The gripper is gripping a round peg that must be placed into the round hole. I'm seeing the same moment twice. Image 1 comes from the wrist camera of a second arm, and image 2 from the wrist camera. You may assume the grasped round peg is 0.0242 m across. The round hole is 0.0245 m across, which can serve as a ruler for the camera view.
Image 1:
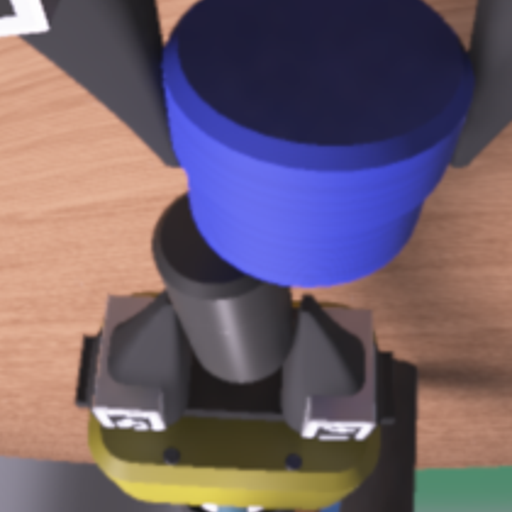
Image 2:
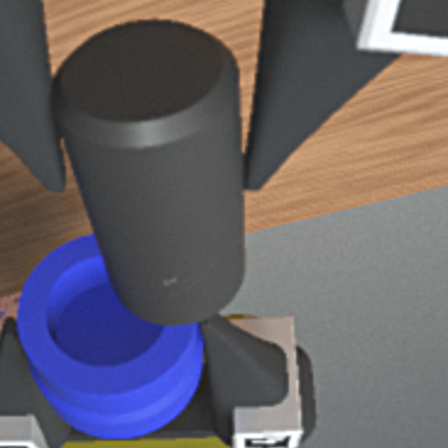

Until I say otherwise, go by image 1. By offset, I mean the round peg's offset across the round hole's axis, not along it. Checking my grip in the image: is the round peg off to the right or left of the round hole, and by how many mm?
Left, 14.4 mm

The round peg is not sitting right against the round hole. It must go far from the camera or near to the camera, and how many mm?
Near to the camera, by 1.0 mm.

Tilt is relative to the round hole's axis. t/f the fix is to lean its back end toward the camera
true

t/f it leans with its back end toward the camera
false

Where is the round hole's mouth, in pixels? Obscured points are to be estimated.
(306, 186)

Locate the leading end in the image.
(217, 232)

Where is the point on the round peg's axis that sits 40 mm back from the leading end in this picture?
(240, 322)

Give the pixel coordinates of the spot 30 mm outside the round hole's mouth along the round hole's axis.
(296, 284)

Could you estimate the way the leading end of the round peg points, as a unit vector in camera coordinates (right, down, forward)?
[0.00, -0.43, -0.90]

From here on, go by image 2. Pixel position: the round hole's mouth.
(106, 309)

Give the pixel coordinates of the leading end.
(178, 271)

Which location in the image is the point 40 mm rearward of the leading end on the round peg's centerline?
(149, 111)

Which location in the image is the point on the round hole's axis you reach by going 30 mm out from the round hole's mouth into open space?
(85, 229)

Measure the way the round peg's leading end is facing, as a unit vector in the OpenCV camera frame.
[0.13, 0.47, 0.87]

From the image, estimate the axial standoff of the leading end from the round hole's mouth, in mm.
14.1 mm

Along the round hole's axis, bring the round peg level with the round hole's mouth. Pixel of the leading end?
(179, 305)

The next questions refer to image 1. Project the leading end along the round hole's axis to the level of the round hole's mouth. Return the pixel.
(213, 180)
